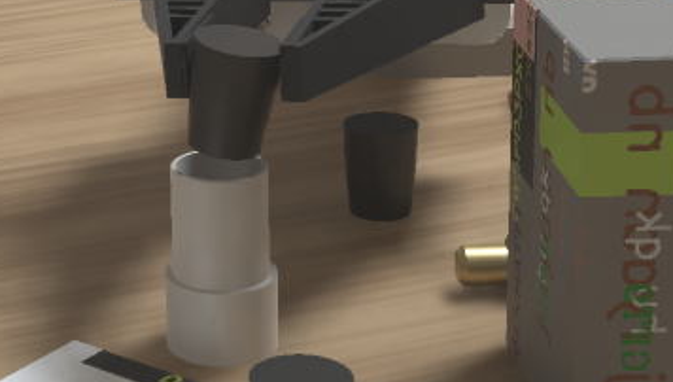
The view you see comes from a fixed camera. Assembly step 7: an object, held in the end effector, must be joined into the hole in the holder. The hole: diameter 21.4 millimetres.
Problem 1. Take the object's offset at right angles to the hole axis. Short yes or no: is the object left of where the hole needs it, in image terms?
No
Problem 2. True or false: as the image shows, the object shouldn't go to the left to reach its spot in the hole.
False
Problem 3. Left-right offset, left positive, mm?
-1.2 mm
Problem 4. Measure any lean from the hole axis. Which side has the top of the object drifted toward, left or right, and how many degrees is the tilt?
Right, 9°
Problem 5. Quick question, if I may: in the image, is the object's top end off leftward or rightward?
It is off 9° rightward.
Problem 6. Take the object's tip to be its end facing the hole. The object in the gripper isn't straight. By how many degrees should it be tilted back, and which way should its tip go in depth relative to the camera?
3°, tip toward the camera
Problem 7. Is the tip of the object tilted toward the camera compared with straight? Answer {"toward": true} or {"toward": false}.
{"toward": false}
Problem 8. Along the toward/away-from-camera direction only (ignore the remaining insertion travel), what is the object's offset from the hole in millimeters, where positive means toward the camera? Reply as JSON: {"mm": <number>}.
{"mm": 3.4}
